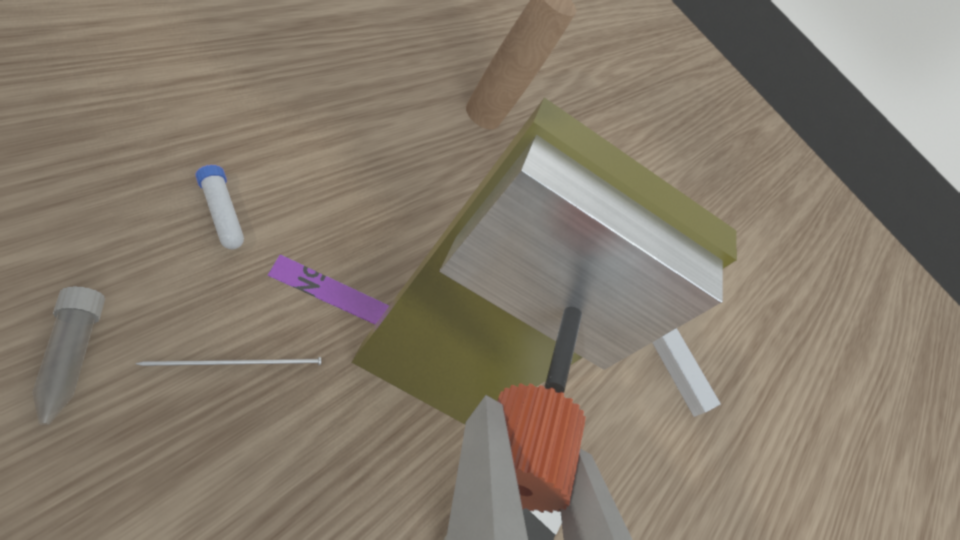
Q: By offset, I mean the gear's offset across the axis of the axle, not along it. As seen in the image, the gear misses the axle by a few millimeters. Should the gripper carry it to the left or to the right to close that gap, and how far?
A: To the right, 2.2 mm
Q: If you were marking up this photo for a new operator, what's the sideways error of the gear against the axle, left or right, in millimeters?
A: Left, 2.2 mm
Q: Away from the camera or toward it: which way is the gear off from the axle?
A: toward
